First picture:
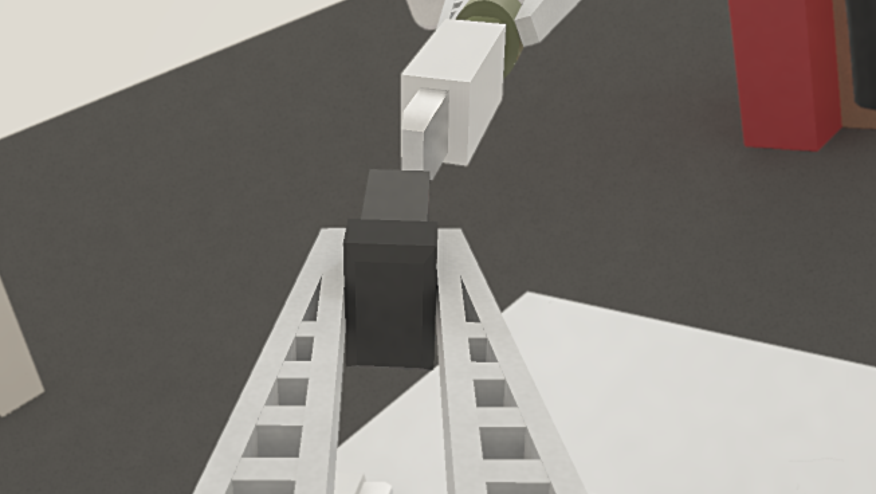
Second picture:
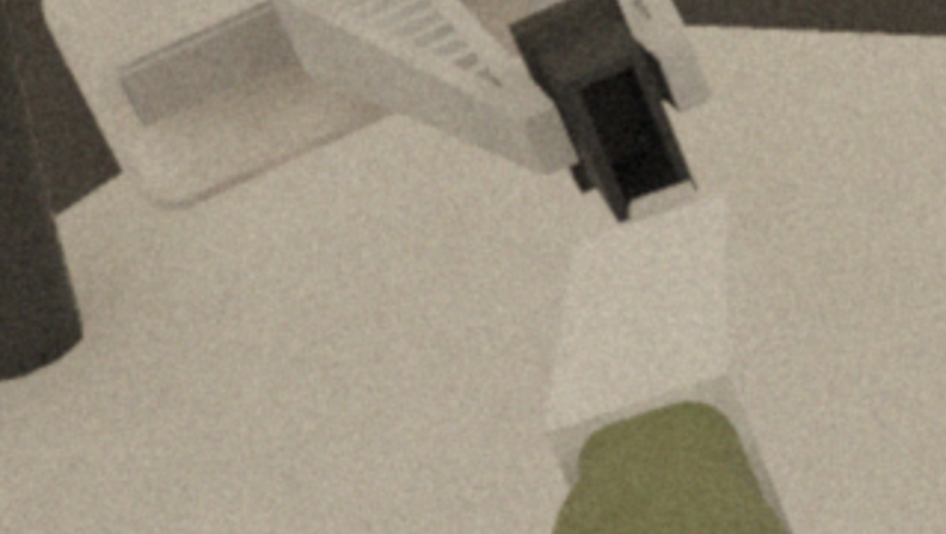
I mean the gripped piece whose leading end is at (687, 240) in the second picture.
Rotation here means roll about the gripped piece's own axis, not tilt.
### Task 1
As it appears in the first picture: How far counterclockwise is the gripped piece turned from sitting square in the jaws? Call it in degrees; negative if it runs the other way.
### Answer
-22
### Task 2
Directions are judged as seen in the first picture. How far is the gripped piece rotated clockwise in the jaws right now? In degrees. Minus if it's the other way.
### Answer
22
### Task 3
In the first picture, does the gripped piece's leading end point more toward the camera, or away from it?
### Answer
Toward
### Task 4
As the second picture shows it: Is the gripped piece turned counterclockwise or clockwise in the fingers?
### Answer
Counterclockwise
